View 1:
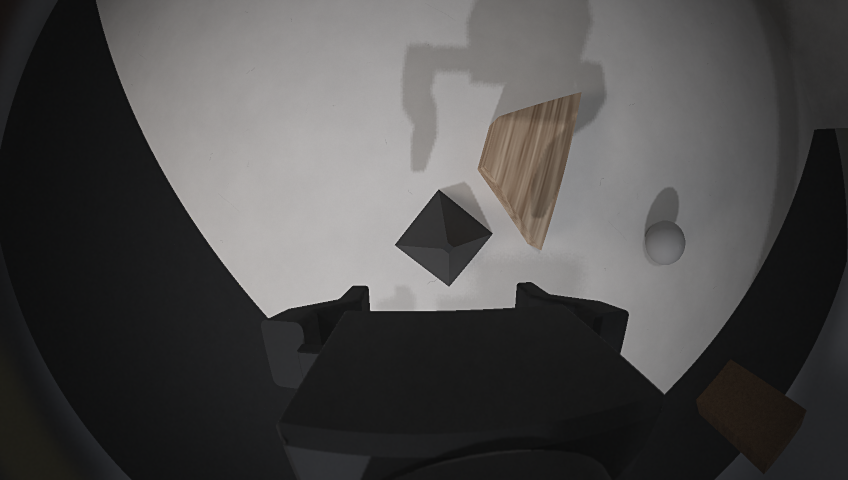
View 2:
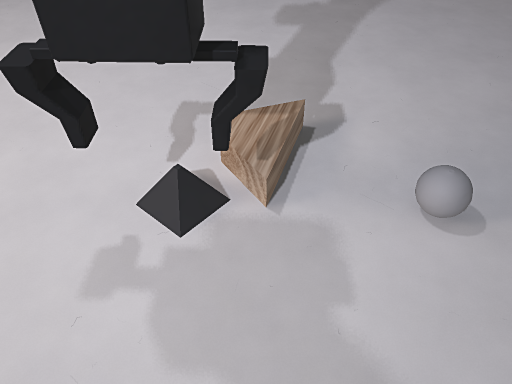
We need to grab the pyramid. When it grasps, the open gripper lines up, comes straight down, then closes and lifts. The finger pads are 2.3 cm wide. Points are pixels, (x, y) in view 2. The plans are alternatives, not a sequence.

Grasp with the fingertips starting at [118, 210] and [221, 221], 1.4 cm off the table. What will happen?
It slips out of the fingers as they lift.

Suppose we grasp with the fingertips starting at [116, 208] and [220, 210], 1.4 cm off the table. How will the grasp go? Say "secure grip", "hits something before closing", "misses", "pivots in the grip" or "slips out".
slips out
